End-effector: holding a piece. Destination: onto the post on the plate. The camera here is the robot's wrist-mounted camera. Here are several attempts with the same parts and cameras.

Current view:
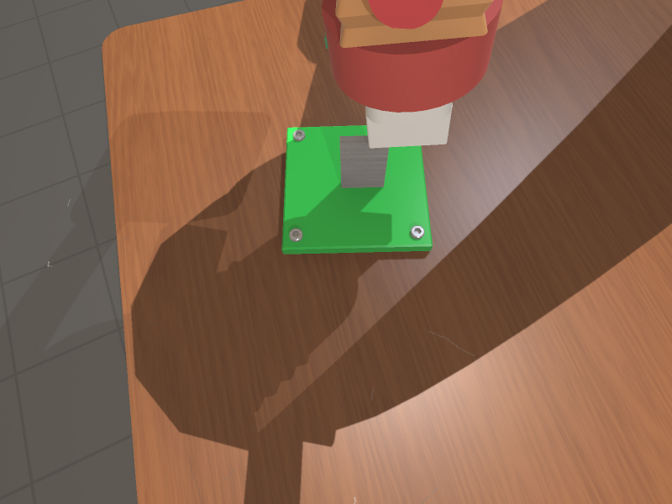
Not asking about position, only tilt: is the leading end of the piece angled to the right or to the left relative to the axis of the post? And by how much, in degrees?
Right, 6.4°
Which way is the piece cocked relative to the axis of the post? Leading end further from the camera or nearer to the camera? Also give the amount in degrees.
Nearer, 1.5°
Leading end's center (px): [406, 133]
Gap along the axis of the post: 2.5 mm

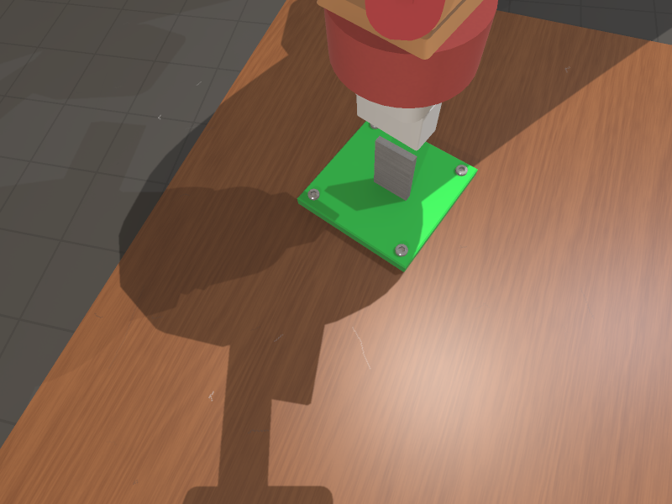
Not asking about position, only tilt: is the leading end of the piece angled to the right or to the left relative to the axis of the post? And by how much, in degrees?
Right, 0.1°
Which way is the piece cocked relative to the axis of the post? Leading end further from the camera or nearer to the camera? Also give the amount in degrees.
Further, 1.5°
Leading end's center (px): [395, 122]
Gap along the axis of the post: 16.6 mm

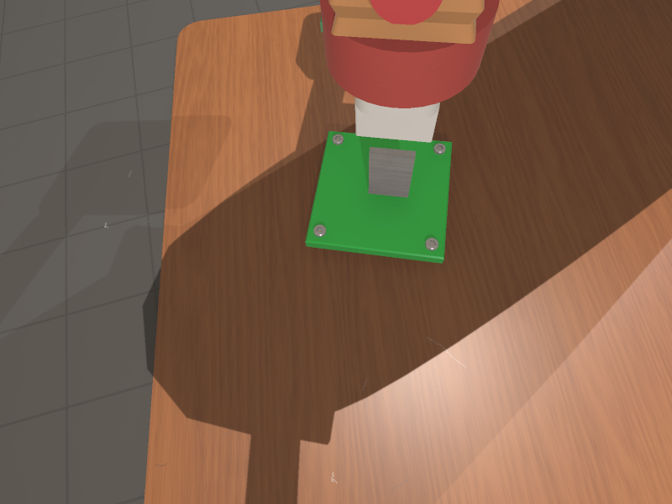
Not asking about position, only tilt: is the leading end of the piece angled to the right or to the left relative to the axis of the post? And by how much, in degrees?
0.0°
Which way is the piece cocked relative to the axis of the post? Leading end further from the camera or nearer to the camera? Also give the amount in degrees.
0.0°
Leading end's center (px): [394, 126]
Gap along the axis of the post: 14.3 mm

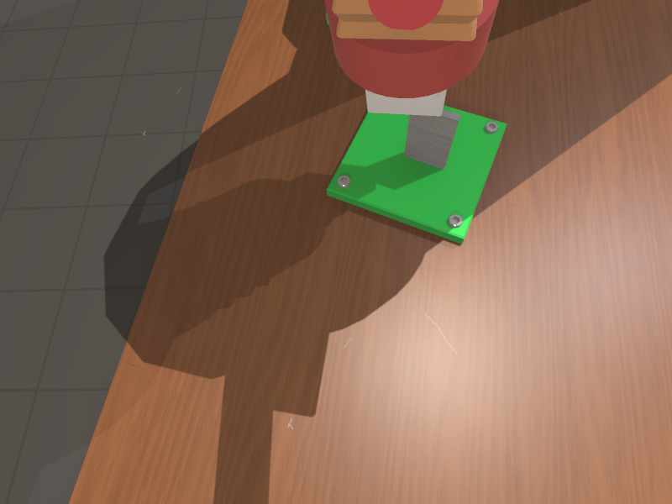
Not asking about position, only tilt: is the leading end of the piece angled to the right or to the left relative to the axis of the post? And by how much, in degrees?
Right, 2.2°
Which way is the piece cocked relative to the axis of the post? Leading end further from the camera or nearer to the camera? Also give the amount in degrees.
Further, 9.9°
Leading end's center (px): [405, 100]
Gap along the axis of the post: 1.9 mm

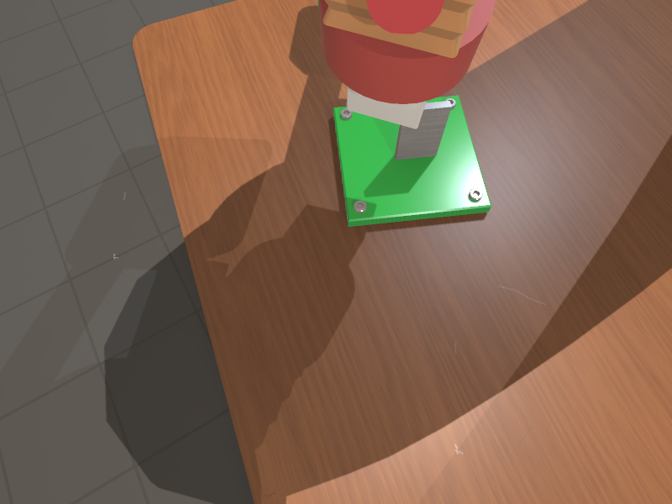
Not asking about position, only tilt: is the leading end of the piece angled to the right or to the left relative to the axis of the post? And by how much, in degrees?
Left, 2.5°
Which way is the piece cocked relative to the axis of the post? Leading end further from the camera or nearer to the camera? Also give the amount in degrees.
Further, 8.7°
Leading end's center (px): [385, 106]
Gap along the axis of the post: 4.2 mm

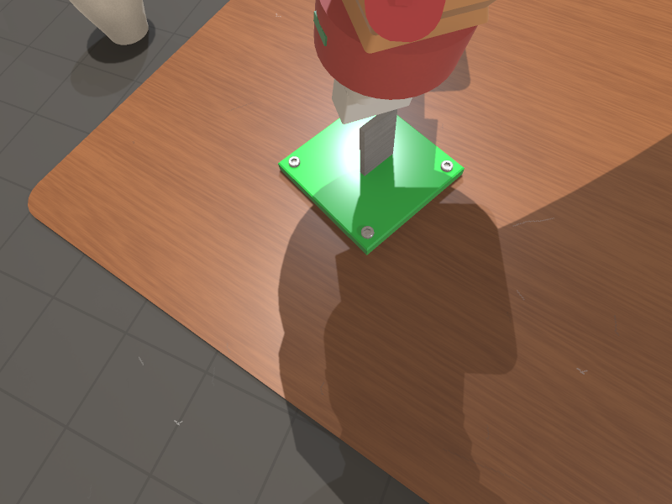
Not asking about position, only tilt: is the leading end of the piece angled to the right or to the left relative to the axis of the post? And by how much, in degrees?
Left, 9.2°
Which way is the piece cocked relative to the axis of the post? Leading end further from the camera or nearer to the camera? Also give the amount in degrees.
Further, 8.7°
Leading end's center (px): [370, 101]
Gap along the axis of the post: 11.8 mm

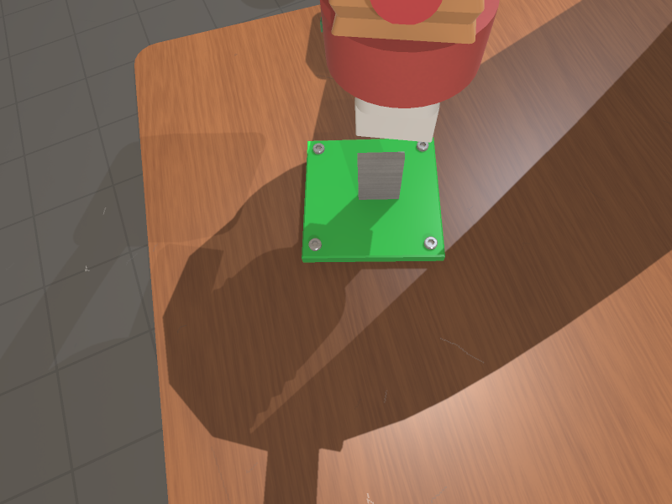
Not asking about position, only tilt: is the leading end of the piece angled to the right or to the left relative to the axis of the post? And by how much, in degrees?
0.0°
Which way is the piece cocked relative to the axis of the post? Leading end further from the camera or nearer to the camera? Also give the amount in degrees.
0.0°
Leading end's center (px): [394, 126]
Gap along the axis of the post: 11.4 mm

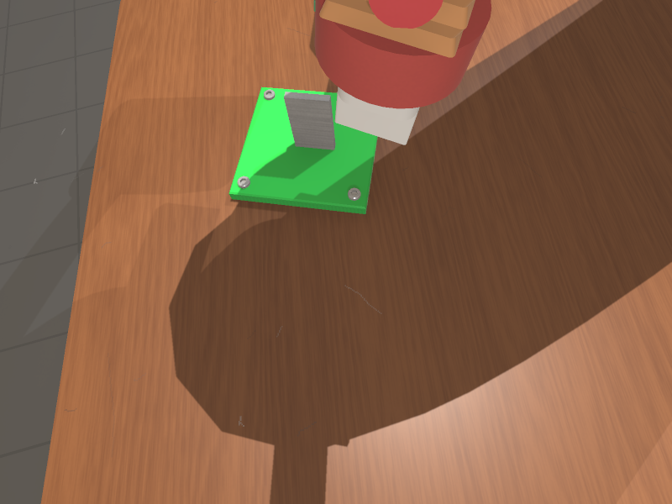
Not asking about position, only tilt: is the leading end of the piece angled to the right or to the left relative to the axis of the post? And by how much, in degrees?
Left, 7.1°
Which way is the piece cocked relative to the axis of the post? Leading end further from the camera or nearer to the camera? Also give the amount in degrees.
Further, 2.7°
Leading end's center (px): [374, 121]
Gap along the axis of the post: 3.3 mm
